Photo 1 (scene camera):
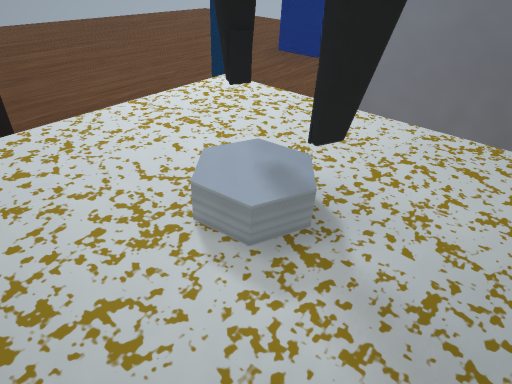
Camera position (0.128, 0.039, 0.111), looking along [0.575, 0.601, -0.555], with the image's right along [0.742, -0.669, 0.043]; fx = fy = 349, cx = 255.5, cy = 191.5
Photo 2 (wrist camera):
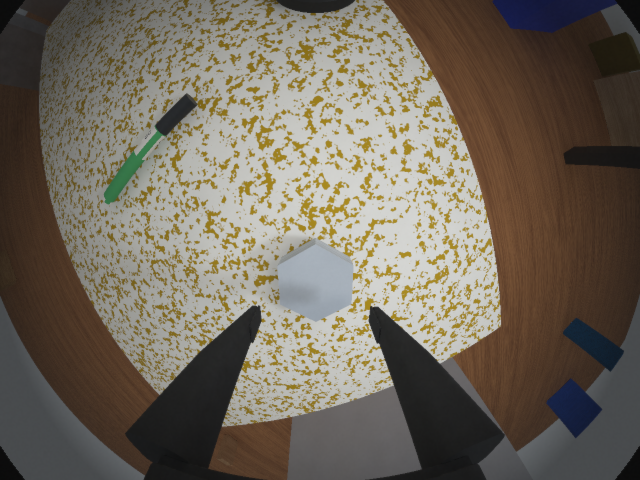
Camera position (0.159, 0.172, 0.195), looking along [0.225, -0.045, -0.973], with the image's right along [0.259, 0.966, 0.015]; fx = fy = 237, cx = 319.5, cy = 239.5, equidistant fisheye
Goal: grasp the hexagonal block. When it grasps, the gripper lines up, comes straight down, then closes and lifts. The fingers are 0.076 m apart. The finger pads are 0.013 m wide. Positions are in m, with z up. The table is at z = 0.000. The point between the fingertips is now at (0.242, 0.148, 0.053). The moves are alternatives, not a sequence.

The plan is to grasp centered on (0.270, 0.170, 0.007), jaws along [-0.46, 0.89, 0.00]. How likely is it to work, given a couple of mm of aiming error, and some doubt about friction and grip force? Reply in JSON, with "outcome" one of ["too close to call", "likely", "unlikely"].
{"outcome": "unlikely"}

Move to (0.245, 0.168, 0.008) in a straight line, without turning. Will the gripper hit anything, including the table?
Yes.

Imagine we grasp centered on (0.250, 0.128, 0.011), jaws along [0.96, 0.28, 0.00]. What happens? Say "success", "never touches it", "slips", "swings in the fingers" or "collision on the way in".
slips

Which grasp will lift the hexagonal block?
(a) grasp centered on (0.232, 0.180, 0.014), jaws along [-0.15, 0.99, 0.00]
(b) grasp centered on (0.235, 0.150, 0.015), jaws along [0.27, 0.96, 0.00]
(b)

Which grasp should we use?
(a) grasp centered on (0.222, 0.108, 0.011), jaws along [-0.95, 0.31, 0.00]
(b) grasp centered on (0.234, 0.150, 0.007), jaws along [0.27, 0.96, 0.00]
(b)

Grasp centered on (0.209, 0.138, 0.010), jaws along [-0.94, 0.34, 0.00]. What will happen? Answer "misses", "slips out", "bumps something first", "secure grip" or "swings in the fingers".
bumps something first

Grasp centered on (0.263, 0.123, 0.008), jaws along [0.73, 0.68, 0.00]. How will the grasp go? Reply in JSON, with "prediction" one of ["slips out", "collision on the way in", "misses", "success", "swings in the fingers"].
{"prediction": "misses"}

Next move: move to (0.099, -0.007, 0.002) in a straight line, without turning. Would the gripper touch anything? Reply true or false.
true

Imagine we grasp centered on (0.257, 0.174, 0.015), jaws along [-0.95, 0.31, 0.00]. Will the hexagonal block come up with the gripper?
No.

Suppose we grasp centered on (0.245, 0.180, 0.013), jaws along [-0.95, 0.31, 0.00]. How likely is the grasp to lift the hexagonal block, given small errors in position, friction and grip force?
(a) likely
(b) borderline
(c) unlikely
b
